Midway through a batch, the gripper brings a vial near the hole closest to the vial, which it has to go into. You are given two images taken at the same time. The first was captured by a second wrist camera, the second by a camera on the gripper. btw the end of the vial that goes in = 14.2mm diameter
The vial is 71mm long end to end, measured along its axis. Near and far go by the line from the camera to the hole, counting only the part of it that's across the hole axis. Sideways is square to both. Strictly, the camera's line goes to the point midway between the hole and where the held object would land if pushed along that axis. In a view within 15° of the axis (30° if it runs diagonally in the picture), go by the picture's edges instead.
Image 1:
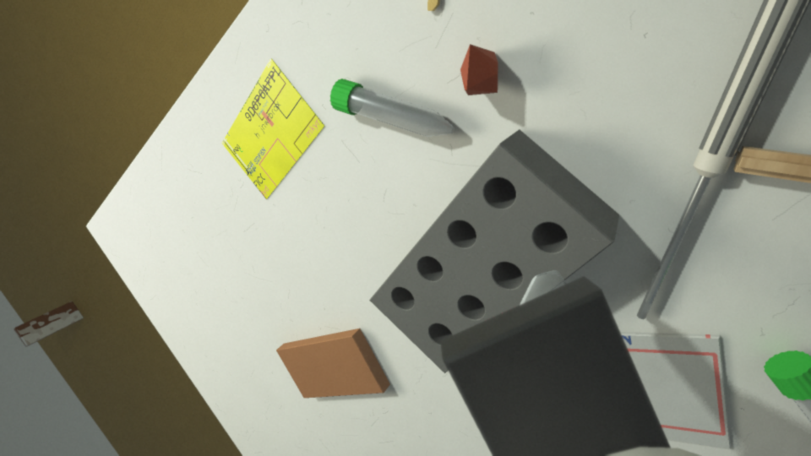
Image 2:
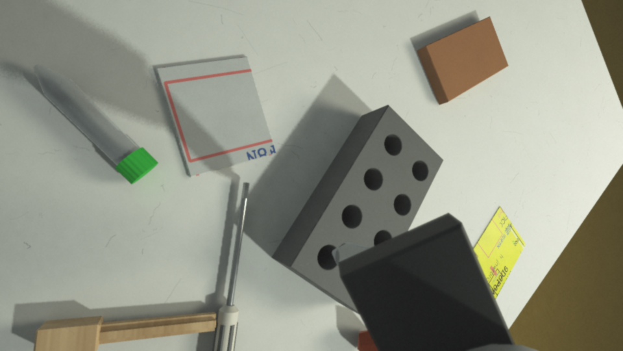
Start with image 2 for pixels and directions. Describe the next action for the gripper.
Move the vial 3 mm toward the bottom of the picture and 8 mm away from the viewer. Then guide it straight in.
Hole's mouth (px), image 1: (549, 238)
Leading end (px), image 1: (555, 274)
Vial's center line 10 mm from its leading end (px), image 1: (550, 286)
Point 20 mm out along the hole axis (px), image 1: (540, 257)
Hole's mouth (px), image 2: (328, 257)
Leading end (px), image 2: (334, 252)
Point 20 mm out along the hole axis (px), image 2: (345, 263)
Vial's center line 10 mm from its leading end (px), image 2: (344, 255)
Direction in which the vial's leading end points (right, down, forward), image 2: [-0.43, 0.07, 0.90]
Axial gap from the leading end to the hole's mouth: 20 mm
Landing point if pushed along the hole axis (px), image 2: (318, 247)
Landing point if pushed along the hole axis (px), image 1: (563, 253)
